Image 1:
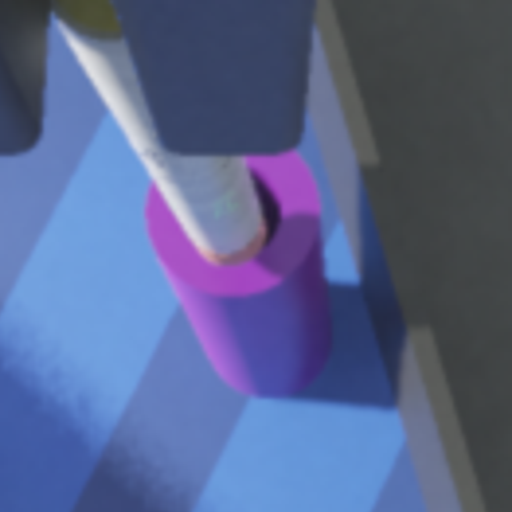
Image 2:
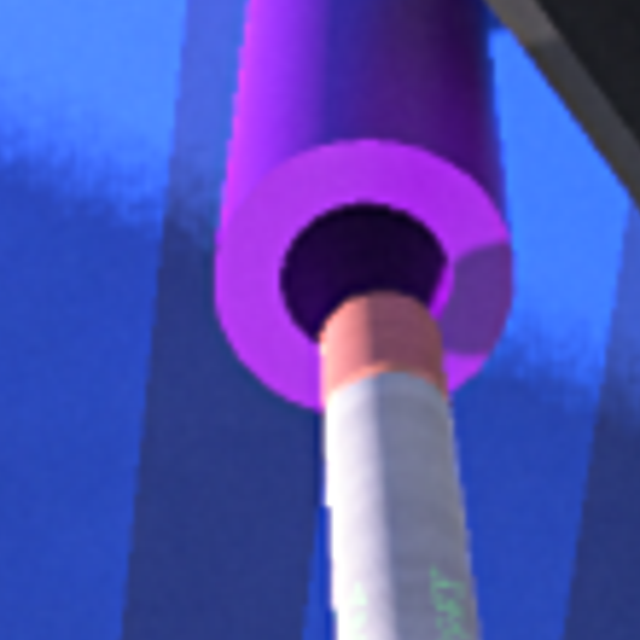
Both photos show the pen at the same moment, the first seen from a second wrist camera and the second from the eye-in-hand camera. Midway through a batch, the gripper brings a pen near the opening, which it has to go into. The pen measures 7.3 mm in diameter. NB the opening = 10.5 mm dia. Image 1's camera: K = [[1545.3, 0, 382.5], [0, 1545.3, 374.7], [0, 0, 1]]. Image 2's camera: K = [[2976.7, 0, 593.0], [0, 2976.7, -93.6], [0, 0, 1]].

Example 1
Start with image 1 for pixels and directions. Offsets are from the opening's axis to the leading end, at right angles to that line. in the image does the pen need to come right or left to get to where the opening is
right
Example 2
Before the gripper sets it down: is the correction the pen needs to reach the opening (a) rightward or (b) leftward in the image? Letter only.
a
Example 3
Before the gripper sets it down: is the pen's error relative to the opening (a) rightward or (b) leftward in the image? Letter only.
b
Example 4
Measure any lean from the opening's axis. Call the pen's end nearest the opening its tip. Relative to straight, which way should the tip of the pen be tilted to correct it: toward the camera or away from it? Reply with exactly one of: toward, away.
toward
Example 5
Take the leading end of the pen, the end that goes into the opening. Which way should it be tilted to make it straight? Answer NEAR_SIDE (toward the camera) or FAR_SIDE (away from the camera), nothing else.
NEAR_SIDE
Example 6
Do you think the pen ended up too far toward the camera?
Yes
